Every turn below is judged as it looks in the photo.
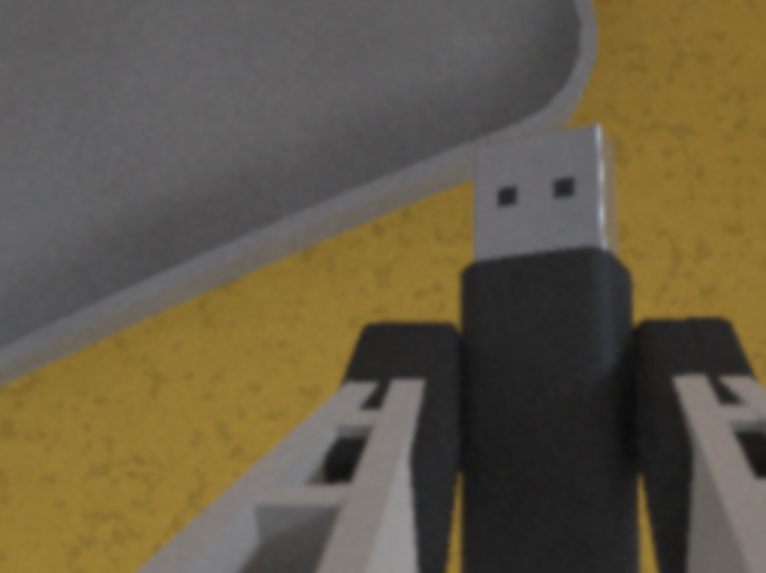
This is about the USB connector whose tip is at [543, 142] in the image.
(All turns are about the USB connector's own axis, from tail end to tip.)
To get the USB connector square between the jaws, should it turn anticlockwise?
no
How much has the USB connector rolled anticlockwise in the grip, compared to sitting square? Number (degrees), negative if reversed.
20
